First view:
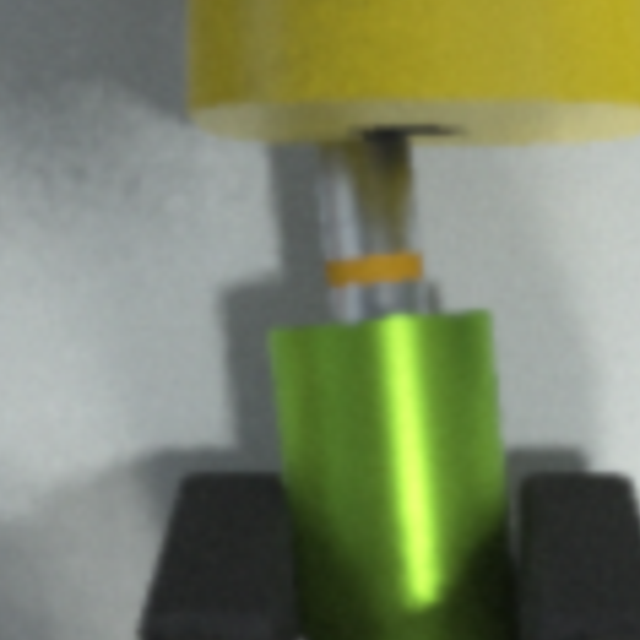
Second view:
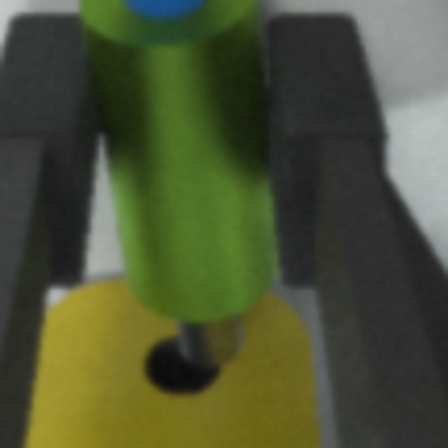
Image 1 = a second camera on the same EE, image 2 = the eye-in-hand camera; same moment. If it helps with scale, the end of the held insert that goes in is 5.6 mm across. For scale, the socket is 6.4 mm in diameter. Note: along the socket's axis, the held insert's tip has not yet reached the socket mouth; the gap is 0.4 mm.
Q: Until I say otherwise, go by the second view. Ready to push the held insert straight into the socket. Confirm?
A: No. Tilt the held insert's tail end 5.5° right, pivoting on its tip. Shift the held insert 0.0026 m left and 0.0021 m to the near side. Then slide it straight in.
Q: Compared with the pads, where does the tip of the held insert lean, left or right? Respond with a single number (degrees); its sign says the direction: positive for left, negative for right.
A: -5.5
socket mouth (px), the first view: (407, 130)
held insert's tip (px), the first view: (361, 141)
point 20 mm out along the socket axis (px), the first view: (407, 484)
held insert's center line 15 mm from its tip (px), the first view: (387, 401)
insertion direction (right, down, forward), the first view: [0.00, -0.99, -0.13]
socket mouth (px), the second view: (182, 365)
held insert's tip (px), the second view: (211, 344)
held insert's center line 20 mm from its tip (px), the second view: (190, 176)
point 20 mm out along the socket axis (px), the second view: (182, 196)
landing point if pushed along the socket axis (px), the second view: (211, 347)
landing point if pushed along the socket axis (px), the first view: (361, 133)
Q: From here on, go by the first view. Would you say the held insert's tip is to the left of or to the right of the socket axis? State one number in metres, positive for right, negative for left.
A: -0.0026
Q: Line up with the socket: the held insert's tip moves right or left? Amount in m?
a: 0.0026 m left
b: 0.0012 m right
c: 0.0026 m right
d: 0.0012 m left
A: c
